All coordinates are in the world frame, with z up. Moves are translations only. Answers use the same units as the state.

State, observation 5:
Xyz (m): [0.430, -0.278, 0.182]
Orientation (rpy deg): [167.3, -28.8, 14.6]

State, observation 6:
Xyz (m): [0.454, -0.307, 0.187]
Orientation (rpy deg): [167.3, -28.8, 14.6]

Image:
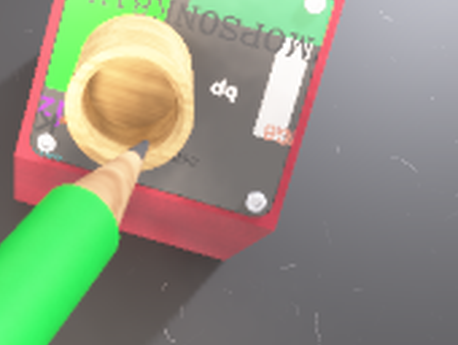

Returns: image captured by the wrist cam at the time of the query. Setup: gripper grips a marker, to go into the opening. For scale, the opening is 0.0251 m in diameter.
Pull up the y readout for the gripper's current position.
-0.307
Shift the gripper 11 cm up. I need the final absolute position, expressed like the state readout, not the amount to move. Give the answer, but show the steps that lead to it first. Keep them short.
Now at [0.454, -0.307, 0.187]
Move by [0.000, 0.000, 0.110]
x: 0.454 + 0.000 = 0.454
y: -0.307 + 0.000 = -0.307
z: 0.187 + 0.110 = 0.297
Answer: [0.454, -0.307, 0.297]
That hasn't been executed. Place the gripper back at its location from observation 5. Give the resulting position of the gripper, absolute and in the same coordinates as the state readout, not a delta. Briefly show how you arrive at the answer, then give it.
Now at [0.454, -0.307, 0.187]
Move by [-0.024, 0.029, -0.005]
x: 0.454 - 0.024 = 0.430
y: -0.307 + 0.029 = -0.278
z: 0.187 - 0.005 = 0.182
Answer: [0.430, -0.278, 0.182]
